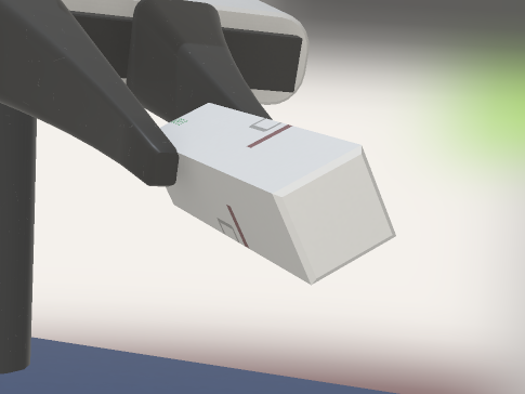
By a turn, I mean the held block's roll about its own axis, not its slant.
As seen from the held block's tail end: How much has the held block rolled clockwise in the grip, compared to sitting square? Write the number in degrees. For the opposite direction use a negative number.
30

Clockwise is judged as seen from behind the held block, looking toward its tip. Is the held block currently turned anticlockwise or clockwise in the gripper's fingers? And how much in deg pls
30° clockwise
